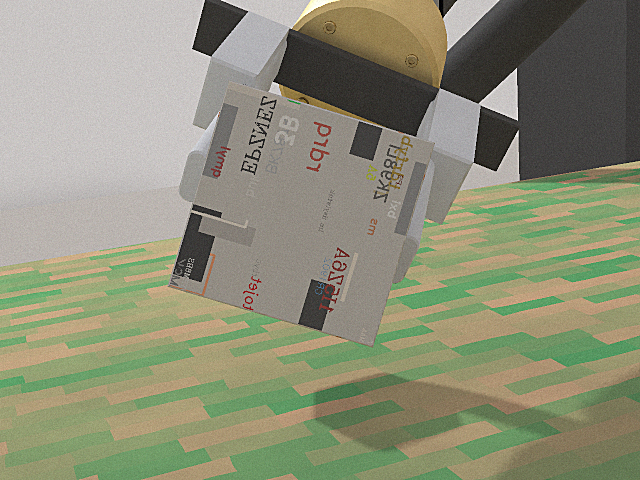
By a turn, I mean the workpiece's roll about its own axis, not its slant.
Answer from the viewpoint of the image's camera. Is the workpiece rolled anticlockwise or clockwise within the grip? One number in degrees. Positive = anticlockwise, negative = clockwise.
5
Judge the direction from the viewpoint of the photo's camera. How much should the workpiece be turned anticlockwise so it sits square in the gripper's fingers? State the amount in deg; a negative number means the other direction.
-5
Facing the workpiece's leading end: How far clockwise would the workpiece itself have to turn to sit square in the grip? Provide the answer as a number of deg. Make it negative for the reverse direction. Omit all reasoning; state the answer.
5
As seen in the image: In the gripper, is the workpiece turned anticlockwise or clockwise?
anticlockwise
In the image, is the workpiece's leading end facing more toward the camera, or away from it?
toward
